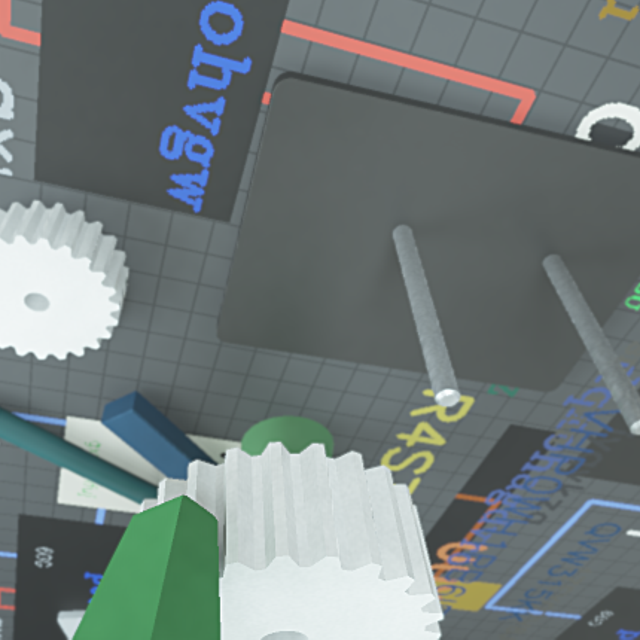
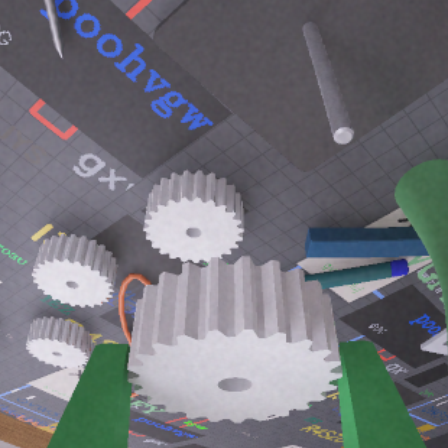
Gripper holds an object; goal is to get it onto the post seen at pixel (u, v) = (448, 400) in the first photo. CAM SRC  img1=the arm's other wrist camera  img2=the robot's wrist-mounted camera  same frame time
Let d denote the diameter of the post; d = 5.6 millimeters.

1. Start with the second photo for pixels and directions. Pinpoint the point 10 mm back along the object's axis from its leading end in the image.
(234,353)
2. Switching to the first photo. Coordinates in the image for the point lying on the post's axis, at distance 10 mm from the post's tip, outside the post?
(458,436)
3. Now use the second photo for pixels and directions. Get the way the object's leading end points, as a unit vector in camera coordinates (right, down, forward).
[-0.01, -0.59, 0.81]
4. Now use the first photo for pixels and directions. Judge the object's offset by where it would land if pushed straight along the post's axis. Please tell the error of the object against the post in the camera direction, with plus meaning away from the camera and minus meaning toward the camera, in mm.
-16.1 mm
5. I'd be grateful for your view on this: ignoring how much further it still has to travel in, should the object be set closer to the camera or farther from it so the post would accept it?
farther
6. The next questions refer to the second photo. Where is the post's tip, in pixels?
(344,137)
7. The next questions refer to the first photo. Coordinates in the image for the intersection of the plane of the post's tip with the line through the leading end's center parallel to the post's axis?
(275,374)
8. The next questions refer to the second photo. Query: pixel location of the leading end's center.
(234,319)
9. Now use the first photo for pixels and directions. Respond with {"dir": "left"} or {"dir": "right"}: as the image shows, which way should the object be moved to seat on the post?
{"dir": "right"}
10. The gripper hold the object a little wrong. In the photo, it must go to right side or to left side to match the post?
Right side
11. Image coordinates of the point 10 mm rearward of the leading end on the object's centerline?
(280,589)
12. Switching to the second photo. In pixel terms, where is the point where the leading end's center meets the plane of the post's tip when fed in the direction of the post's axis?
(232,210)
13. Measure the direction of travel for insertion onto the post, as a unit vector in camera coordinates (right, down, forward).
[-0.01, -0.63, 0.78]
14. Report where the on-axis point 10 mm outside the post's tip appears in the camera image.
(351,162)
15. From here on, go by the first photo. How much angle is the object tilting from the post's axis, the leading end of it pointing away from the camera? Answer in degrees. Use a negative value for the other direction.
1
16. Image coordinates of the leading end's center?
(277,533)
